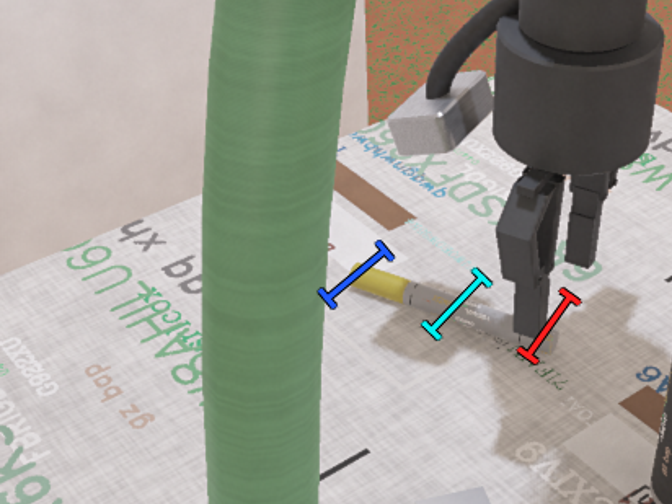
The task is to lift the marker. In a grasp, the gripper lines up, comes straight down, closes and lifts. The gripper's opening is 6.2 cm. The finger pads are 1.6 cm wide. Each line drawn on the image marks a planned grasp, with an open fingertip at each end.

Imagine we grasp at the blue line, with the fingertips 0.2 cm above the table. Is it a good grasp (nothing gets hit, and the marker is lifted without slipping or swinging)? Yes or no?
Yes
